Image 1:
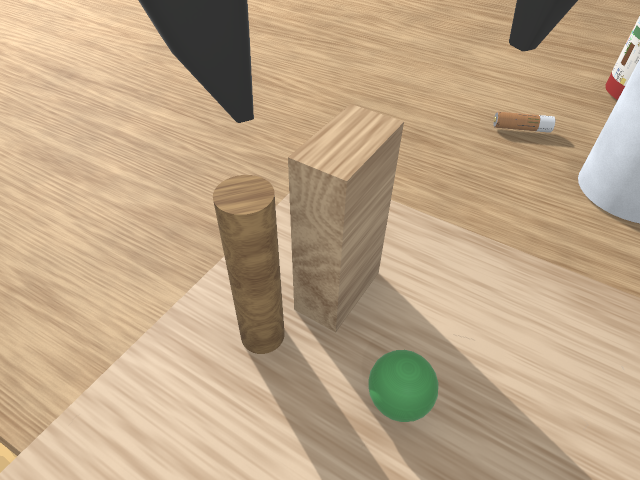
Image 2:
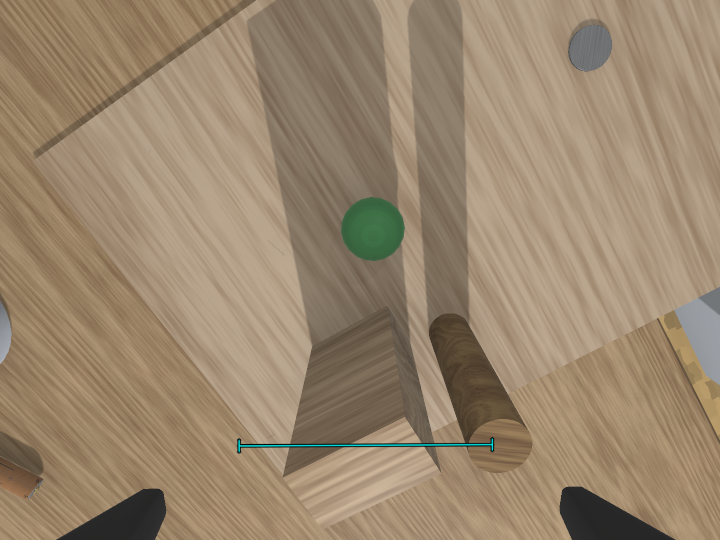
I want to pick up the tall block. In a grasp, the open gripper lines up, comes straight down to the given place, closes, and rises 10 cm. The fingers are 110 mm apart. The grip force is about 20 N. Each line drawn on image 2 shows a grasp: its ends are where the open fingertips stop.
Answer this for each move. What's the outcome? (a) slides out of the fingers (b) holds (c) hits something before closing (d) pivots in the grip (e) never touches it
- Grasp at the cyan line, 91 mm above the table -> c
